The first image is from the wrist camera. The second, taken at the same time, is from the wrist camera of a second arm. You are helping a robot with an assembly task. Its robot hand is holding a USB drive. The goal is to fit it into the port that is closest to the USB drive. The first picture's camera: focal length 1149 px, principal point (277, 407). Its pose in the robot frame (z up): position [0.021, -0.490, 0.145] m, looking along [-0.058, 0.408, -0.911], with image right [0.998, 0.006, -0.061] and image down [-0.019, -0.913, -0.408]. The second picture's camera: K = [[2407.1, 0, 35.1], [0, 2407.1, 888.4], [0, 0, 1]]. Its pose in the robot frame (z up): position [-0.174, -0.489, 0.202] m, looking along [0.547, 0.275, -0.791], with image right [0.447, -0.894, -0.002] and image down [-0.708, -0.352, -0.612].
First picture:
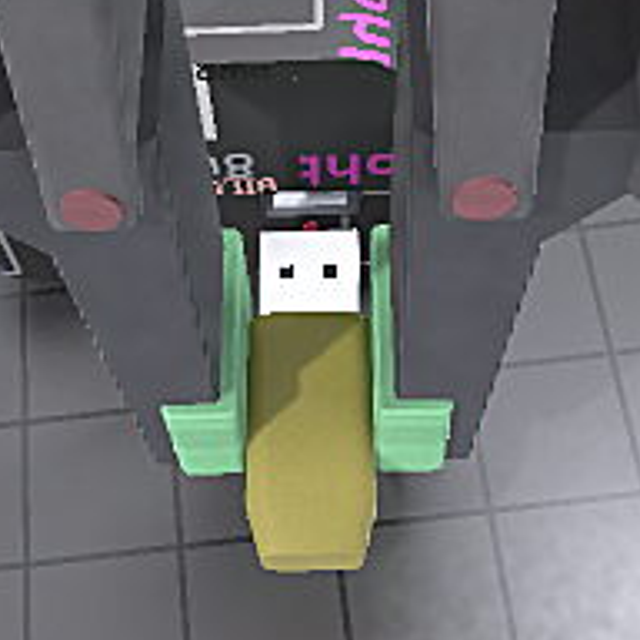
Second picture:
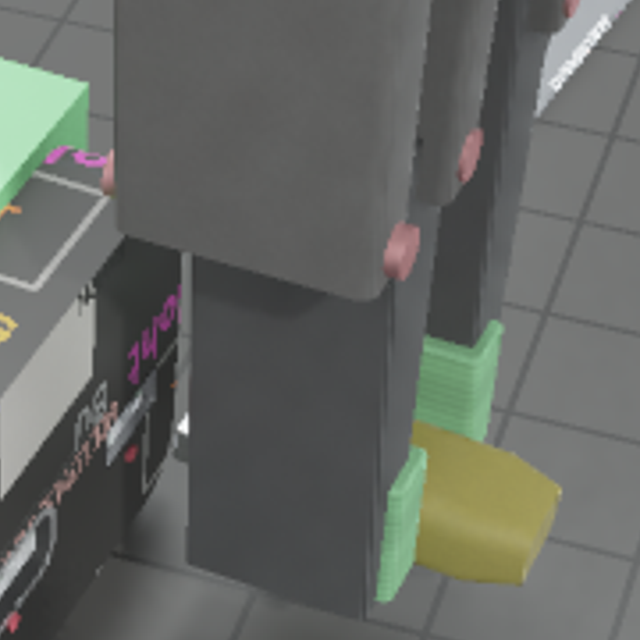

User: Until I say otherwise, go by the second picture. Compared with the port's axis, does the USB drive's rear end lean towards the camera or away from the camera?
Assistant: away
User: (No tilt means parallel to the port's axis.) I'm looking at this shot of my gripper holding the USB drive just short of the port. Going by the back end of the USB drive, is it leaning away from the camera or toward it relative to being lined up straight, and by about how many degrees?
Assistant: Away from the camera, 2°
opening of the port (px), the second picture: (131, 416)
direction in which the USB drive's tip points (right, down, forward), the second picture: [-0.89, -0.38, 0.24]
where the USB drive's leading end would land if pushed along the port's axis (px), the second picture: (132, 390)
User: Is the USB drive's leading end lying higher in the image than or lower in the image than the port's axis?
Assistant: higher
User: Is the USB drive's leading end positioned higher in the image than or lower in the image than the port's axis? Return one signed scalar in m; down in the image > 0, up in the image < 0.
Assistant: -0.0028
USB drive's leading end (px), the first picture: (308, 239)
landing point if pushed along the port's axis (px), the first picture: (308, 186)
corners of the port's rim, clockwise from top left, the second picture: (155, 366), (153, 400), (106, 468), (107, 433)
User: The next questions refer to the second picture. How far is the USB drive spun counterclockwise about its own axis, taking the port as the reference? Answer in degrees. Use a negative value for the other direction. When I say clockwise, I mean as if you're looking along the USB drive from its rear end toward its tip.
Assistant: 0
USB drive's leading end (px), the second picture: (195, 411)
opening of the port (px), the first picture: (310, 203)
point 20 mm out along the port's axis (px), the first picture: (310, 342)
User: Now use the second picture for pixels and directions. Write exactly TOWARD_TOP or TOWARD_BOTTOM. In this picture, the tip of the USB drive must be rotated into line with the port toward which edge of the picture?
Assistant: TOWARD_BOTTOM
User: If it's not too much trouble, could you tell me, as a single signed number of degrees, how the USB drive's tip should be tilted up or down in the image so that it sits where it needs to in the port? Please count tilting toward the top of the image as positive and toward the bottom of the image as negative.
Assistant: -2°
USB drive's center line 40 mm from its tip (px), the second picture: (537, 535)
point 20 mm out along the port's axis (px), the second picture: (295, 470)
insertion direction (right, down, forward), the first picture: [0.01, -0.91, 0.41]
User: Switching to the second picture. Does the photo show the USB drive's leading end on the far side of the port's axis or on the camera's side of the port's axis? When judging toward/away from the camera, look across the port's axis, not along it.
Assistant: camera's side
